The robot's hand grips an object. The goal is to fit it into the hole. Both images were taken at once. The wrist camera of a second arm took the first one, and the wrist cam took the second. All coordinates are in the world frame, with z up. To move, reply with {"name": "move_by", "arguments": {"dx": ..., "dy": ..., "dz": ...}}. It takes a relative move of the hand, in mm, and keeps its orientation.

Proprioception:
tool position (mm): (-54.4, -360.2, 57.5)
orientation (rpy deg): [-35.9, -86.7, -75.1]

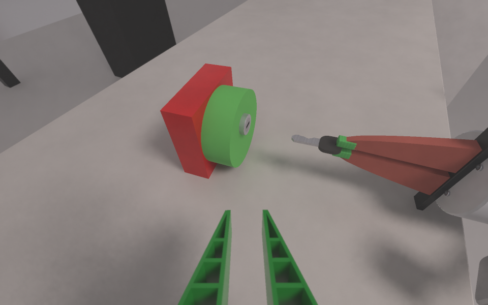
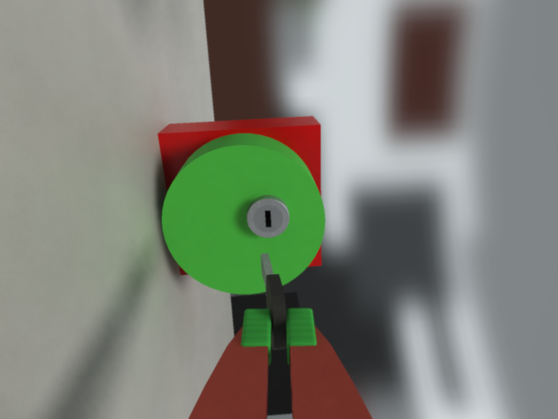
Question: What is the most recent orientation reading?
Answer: [-35.9, -86.7, -75.1]
